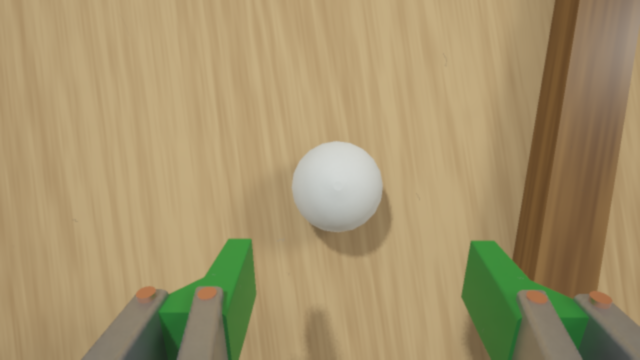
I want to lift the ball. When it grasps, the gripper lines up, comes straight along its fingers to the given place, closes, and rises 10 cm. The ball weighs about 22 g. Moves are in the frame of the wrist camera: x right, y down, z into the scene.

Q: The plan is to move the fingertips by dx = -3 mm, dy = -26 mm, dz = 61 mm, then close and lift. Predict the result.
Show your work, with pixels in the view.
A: Open fingertips: (268, 185) and (411, 186)
Their height above the table: 10 mm
Way in: clear.
The fingers overlap it by 30 mm from their tips.
Width at the pads: 41 mm
Once gripped, the pads press on it head-on.
Weight: about 22 g
Center of mass: (337, 186)
The pads can hold that.
Answer: It's held firmly, and lifts cleanly.

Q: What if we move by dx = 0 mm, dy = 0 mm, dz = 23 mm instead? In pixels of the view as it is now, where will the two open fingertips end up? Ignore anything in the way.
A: (264, 254) and (443, 256)

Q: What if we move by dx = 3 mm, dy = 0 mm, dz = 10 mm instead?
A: (266, 261) and (461, 263)

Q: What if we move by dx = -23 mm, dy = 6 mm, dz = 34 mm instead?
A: (212, 263) and (378, 265)

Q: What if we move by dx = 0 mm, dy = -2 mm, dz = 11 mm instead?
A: (259, 256) and (453, 257)

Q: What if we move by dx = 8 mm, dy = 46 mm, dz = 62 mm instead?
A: (291, 333) and (433, 335)

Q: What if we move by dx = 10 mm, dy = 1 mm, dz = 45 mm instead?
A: (294, 247) and (450, 248)

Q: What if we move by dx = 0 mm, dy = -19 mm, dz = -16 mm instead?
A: (244, 213) and (486, 215)
